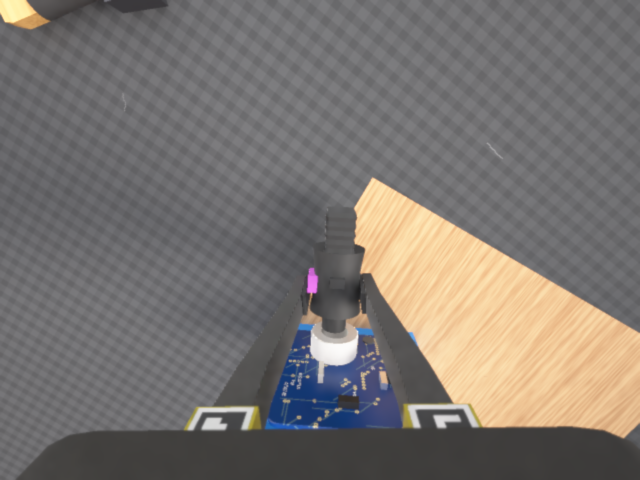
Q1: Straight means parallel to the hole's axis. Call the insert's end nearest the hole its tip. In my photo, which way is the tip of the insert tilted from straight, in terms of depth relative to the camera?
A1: Toward the camera

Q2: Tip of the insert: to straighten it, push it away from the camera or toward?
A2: Away

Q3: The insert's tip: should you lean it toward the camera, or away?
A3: away

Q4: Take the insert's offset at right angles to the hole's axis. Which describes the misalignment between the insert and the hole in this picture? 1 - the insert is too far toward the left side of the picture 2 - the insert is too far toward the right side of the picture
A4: 1
